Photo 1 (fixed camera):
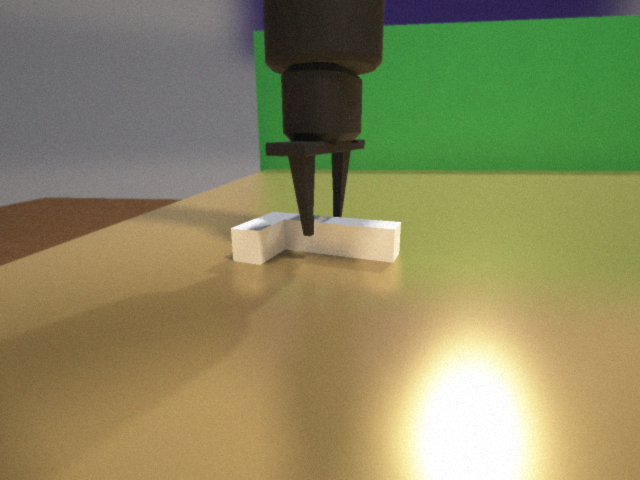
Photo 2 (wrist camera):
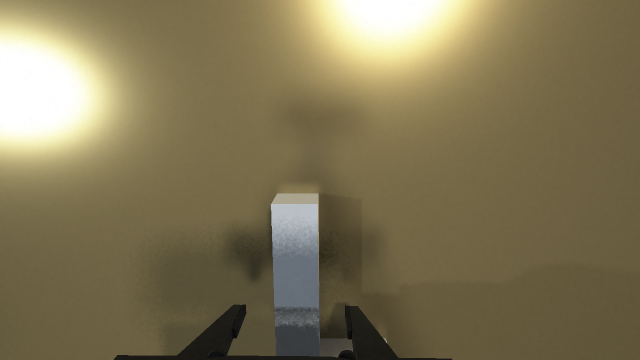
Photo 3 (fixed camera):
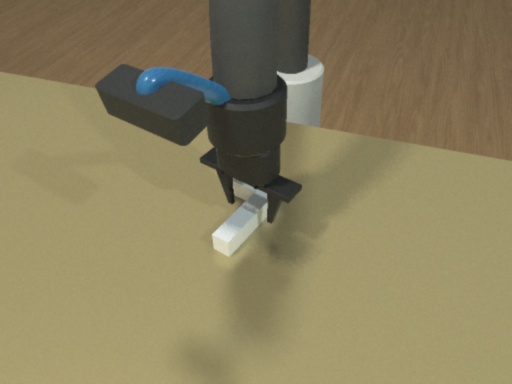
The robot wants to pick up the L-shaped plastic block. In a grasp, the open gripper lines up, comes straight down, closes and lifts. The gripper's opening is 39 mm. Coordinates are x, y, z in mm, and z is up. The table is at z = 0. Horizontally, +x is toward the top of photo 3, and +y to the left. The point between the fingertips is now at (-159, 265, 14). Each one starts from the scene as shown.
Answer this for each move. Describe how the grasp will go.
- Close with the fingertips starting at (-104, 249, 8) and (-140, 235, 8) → A finger catches its edge, and pushes it aside.
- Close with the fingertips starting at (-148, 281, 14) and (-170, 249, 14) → It's held firmly, and lifts cleanly.
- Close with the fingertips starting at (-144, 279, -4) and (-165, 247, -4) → A finger hits the table on the way in.
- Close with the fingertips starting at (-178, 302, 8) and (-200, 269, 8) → It's held firmly, and lifts cleanly.
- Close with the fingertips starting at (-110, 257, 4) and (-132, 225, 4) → The fingers miss it, and close on air.
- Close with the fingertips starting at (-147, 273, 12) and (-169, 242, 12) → It's held firmly, and lifts cleanly.
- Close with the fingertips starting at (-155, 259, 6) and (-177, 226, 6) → A finger hits the L-shaped plastic block on the way in.
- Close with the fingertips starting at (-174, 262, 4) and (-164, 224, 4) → A finger hits the L-shaped plastic block on the way in.
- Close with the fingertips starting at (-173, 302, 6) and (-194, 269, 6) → It's held firmly, and lifts cleanly.
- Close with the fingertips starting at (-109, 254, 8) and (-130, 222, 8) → The fingers miss it, and close on air.
